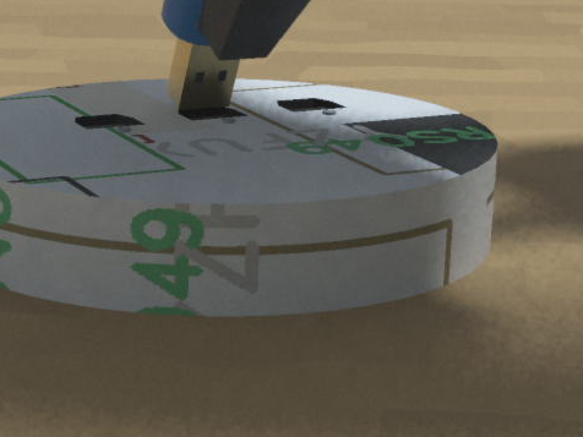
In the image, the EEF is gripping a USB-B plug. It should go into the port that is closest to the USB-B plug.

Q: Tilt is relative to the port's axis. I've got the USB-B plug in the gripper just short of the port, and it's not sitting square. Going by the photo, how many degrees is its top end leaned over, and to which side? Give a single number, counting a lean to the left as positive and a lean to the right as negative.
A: -10°
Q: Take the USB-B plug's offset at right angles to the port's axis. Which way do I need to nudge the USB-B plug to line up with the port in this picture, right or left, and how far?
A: Right, 2.1 mm
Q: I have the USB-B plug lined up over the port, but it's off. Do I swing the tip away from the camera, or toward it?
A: Toward the camera.
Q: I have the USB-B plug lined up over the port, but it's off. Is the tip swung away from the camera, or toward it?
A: Away from the camera.
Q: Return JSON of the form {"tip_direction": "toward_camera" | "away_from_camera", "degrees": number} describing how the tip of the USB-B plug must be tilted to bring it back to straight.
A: {"tip_direction": "toward_camera", "degrees": 23}
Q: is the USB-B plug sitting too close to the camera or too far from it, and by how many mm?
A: too far from the camera, 4.8 mm
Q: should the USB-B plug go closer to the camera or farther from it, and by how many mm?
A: closer to the camera, 4.8 mm
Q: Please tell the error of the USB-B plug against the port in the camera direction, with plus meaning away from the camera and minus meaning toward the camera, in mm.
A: +4.8 mm
